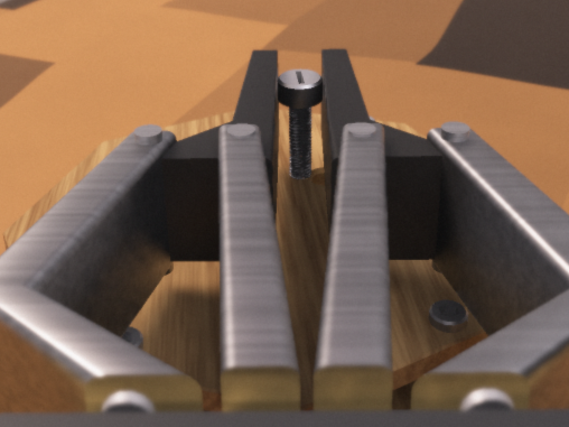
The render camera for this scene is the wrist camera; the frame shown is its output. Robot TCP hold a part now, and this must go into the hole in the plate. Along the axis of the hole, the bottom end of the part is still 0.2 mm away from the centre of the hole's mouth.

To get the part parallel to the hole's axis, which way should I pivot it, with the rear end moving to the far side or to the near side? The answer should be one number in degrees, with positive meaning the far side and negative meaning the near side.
2
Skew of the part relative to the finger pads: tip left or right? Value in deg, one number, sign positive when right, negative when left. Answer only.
0
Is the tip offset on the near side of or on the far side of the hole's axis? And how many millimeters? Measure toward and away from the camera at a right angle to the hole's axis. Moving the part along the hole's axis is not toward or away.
far side, 0.3 mm
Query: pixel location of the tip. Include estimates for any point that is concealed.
[300, 174]
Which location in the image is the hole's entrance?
[325, 176]
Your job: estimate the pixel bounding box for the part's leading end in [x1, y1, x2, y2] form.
[289, 169, 311, 180]
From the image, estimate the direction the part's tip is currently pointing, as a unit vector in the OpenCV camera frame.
[0.01, 0.91, 0.42]
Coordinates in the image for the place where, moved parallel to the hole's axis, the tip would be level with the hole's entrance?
[300, 175]
